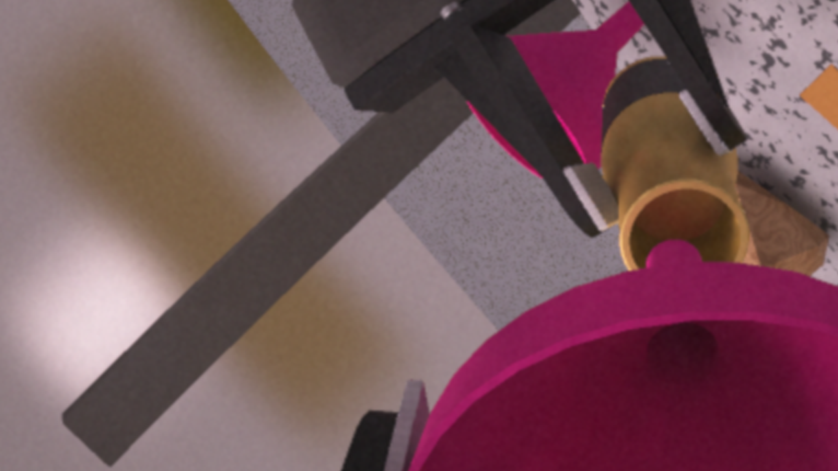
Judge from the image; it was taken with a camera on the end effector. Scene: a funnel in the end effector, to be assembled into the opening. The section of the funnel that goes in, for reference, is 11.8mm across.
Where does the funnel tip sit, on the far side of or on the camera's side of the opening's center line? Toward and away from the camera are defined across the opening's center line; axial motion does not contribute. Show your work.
Tip at (674,265), opening at (685,240)
Gap along the axis ≈ 12.0 mm
Pushed straight in, it lands at (669,236)
Its miss has a component of 6.8 px towards the camera
Scale that way ≈ 4.96 px/mm
Offset = 6.8 / 4.96 = 1.4 mm
Answer: Camera's side
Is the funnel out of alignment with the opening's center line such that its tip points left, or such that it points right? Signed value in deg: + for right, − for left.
+1
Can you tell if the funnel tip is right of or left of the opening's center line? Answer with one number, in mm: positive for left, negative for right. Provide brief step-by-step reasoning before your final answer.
Tip at (674,265), opening at (685,240)
Gap along the axis ≈ 12.0 mm
Pushed straight in, it lands at (669,236)
Its miss has a component of 14.5 px left
Scale that way ≈ 5.49 px/mm
Offset = 14.5 / 5.49 = 2.6 mm
Answer: +2.6
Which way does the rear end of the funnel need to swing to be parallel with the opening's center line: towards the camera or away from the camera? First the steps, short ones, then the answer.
Tip at (674,265)
50 mm back along its center line: (689,429)
If it were straight, that would be at (702,443)
The difference has a component of 14.9 px towards the camera
At about 6.46 px/mm, that's 14.9 / 6.46 = 2.3 mm
Its rear end leans asin(2.3 / 50) = 3° that way, so its tip points away from the camera
Answer: Away
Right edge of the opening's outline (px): (740,230)
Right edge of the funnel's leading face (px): (701,260)
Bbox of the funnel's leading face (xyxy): [646, 239, 702, 290]
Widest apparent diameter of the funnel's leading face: 56 px
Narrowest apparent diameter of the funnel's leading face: 50 px
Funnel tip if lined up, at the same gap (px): (690,269)
